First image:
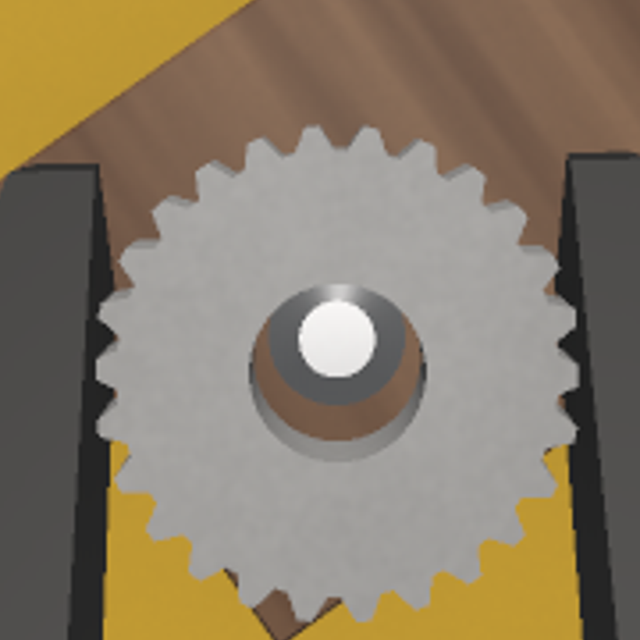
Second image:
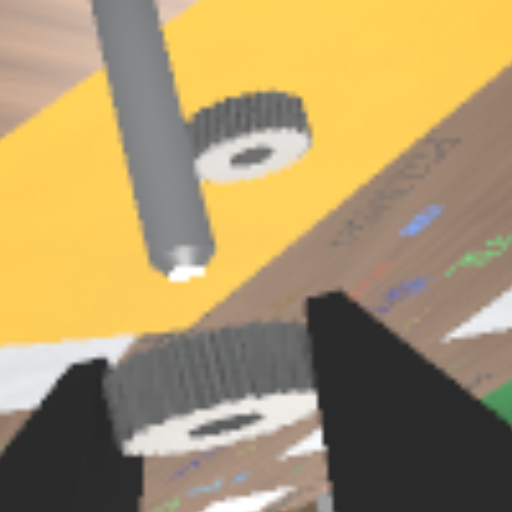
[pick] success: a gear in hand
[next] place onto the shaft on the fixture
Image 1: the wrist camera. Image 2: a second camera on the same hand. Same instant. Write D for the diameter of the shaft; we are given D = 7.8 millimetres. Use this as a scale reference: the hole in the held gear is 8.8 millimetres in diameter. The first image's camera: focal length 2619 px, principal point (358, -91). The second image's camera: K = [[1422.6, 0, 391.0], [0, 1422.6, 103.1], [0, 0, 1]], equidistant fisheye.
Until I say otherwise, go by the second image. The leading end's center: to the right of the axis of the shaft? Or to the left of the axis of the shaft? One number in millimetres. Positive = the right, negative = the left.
0
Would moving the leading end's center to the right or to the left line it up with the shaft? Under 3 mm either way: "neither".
neither
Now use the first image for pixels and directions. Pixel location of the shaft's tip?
(337, 339)
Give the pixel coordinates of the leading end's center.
(337, 357)
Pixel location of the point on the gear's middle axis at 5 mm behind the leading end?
(337, 366)
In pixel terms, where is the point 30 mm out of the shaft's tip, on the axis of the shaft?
(338, 400)
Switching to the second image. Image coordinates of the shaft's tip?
(186, 272)
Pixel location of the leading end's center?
(208, 357)
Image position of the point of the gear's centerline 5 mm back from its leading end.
(219, 400)
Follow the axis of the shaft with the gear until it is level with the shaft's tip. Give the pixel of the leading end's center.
(186, 272)
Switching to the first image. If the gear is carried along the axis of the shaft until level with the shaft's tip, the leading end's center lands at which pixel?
(336, 339)
